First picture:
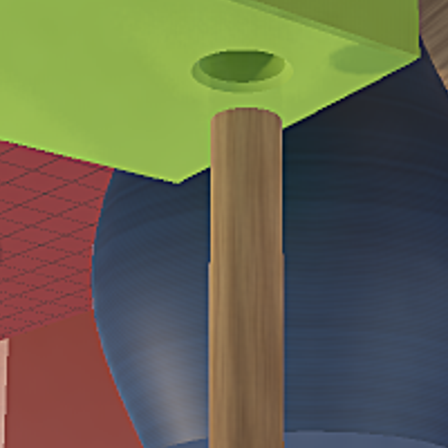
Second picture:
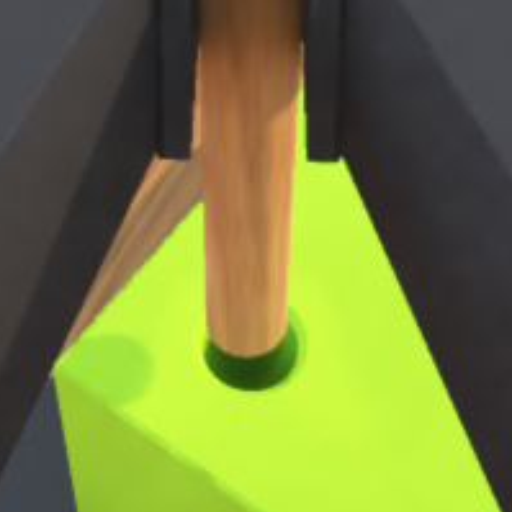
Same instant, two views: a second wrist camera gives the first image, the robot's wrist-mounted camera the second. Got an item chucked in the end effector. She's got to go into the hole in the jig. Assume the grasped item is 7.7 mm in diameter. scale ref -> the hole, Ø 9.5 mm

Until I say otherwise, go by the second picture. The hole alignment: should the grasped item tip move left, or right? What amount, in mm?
right, 0.4 mm
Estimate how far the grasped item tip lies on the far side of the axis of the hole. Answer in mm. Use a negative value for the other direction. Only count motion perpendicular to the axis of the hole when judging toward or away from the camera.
-0.7
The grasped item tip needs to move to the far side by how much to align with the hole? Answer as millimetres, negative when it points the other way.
0.7
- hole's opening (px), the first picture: (242, 72)
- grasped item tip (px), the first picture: (246, 121)
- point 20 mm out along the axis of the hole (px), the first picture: (242, 245)
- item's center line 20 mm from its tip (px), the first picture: (246, 298)
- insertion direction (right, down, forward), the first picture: [0.00, -0.97, 0.24]
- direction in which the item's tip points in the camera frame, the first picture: [0.00, -0.97, 0.24]
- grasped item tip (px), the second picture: (246, 319)
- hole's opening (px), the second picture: (250, 343)
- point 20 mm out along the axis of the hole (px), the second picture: (252, 241)
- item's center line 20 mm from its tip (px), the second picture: (247, 212)
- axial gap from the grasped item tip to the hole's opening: 6.1 mm
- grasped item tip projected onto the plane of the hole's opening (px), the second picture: (245, 349)
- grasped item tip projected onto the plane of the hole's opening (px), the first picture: (246, 69)
